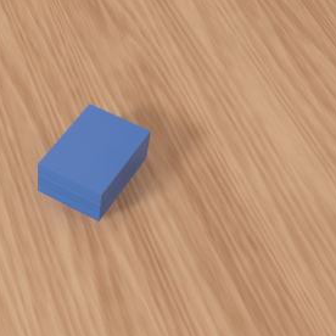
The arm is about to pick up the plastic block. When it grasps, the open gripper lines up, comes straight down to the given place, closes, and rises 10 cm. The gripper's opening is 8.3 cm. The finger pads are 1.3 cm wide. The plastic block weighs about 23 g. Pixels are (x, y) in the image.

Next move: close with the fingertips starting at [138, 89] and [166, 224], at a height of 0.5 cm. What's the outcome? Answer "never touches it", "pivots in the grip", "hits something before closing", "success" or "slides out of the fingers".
slides out of the fingers
